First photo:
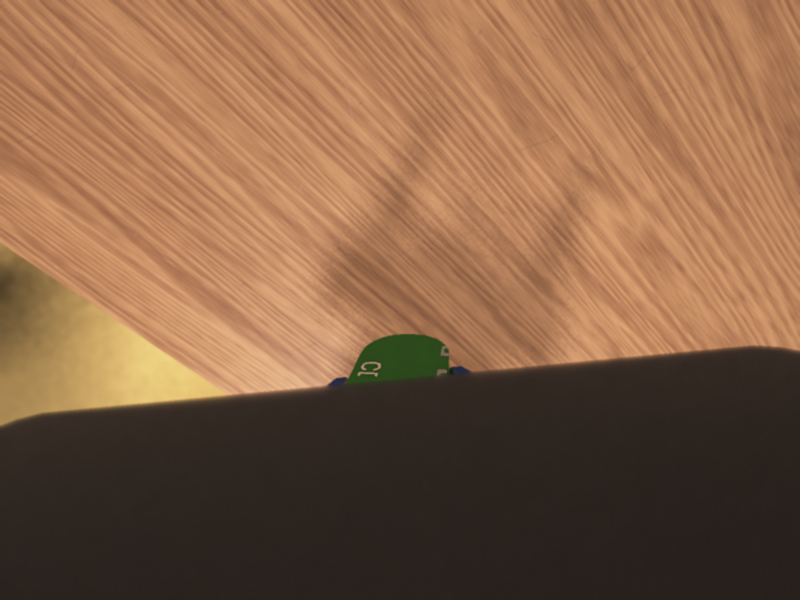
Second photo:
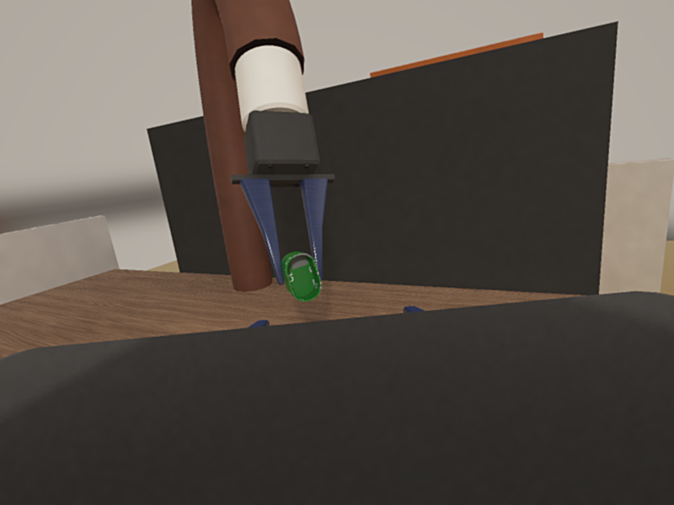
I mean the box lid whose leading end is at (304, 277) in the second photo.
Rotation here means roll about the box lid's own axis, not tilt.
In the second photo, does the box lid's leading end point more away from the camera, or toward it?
Toward

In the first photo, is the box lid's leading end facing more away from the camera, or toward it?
Away

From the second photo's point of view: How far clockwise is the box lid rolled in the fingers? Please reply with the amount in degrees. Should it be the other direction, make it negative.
-14
